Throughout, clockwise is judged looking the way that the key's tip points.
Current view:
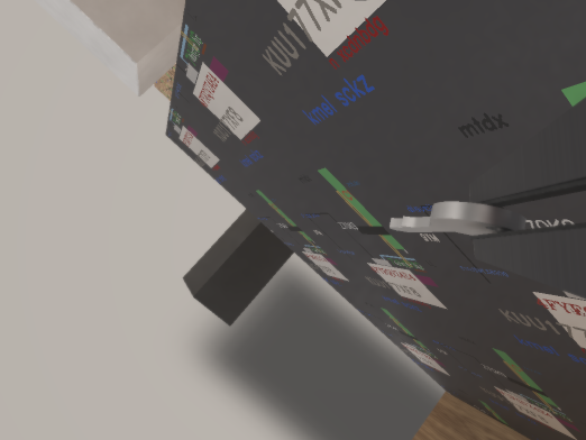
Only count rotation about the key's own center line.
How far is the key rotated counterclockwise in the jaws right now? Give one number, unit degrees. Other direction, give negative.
-16
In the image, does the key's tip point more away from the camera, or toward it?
Away
